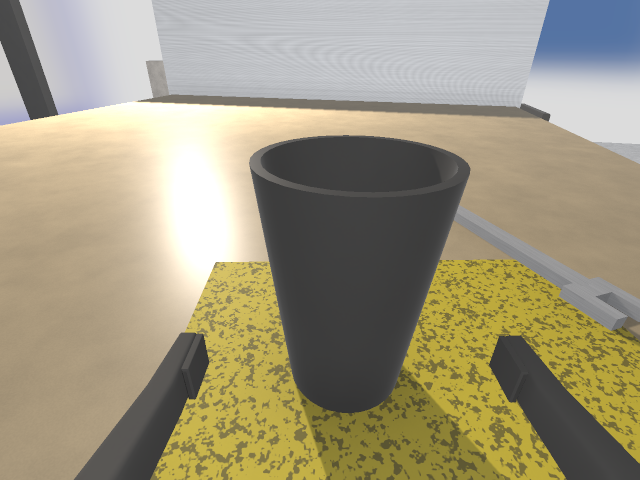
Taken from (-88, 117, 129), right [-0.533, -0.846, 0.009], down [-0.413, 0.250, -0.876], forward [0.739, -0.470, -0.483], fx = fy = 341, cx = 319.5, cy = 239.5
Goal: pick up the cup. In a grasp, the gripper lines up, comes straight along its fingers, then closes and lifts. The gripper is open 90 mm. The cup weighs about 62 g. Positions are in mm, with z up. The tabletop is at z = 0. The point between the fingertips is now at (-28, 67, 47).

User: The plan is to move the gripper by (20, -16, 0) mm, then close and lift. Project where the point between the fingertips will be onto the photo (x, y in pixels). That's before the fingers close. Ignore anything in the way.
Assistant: (351, 296)

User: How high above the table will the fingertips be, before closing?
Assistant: 48 mm

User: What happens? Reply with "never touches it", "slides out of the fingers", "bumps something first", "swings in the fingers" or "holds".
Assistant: holds
